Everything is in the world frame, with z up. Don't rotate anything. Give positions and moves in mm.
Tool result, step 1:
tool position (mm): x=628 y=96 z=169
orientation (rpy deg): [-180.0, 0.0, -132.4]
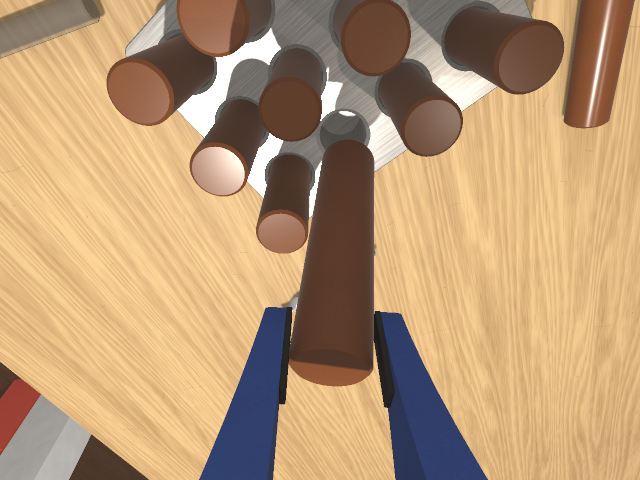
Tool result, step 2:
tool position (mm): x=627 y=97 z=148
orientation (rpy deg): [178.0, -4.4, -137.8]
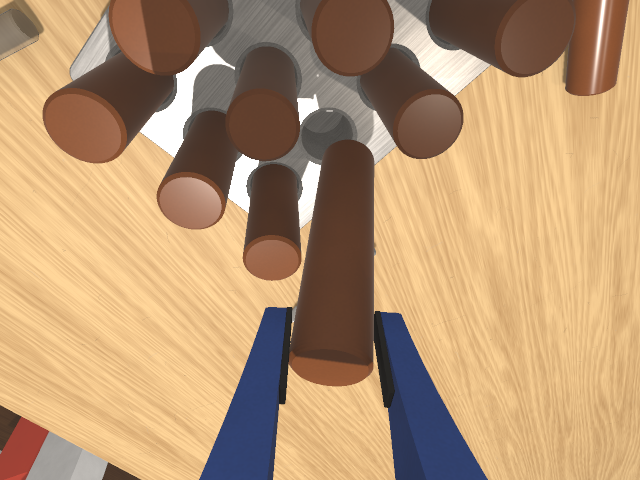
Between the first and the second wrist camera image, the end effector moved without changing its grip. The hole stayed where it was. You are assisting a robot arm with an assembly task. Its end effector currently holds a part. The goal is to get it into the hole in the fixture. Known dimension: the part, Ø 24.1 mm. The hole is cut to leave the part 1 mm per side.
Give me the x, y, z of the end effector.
x=627 y=97 z=148

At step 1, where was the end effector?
x=628 y=96 z=169
